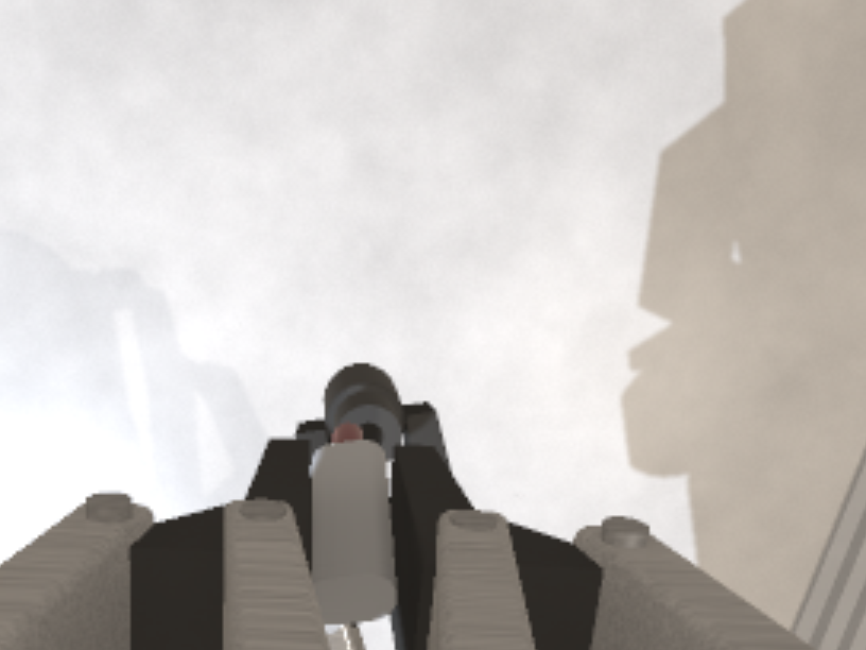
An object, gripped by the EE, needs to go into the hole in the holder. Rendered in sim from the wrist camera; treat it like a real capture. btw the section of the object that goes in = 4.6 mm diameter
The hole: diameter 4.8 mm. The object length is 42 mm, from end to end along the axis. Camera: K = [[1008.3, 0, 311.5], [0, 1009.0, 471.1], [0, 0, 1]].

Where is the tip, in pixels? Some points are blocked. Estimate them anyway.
[348, 435]

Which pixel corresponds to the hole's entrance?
[368, 437]

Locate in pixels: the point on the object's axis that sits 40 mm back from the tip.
[350, 591]

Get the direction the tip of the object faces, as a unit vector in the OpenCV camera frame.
[0.03, -0.48, 0.87]

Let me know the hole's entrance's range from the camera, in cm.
16.4 cm

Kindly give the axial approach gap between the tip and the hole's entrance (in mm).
10.4 mm

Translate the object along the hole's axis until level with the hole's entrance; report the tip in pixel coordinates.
[345, 417]

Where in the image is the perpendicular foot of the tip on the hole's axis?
[372, 456]

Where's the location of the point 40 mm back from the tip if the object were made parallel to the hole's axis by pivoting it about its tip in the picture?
[362, 534]

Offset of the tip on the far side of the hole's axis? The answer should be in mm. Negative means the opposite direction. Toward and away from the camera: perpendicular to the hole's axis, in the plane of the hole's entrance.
-3.9

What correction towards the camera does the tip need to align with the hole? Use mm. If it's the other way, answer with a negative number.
-3.9

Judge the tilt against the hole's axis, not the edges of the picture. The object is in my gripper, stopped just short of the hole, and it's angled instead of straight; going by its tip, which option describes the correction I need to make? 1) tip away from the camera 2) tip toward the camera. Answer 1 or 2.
1

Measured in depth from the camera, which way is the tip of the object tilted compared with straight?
Toward the camera

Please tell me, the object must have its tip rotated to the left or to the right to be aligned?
To the left.

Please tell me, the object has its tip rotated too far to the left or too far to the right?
Too far to the right.

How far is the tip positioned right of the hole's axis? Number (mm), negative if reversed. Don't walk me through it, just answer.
-3.1

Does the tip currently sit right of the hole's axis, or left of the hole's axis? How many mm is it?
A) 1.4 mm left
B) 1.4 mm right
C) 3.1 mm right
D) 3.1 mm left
D
